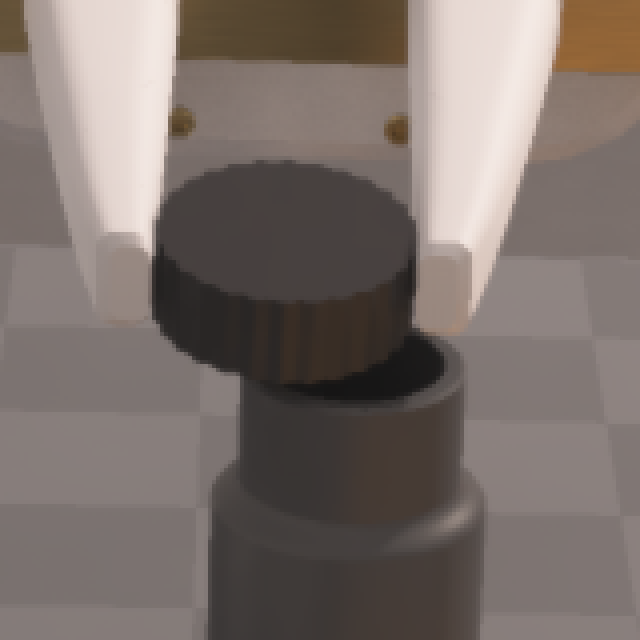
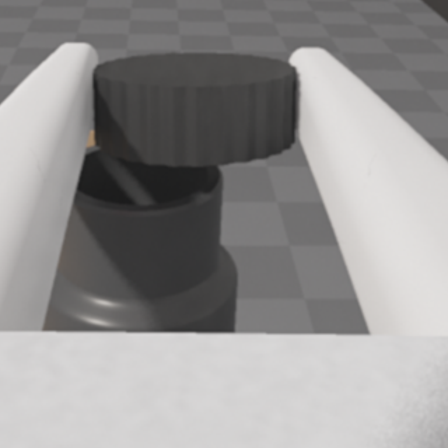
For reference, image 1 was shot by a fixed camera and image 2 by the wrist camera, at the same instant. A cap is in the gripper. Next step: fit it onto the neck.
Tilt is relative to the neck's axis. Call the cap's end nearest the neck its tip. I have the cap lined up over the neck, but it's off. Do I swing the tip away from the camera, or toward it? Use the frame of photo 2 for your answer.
Away from the camera.
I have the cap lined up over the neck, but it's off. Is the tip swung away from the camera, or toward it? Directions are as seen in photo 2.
Toward the camera.
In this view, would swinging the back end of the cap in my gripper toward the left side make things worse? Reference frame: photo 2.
Yes
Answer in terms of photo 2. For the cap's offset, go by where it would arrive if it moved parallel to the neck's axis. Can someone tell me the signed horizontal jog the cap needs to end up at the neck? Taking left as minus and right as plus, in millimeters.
-9.8 mm
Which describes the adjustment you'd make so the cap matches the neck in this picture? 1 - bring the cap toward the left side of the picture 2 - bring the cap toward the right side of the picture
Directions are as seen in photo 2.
1
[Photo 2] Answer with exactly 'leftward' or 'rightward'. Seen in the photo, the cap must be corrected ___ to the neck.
leftward
